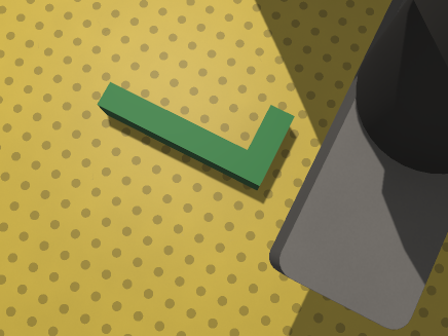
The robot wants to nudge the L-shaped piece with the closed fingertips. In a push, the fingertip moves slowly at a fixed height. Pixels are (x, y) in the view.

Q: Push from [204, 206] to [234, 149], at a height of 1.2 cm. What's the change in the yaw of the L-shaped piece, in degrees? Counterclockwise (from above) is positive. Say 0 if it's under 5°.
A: 18

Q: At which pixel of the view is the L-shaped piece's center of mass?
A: [204, 137]

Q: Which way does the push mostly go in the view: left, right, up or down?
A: up
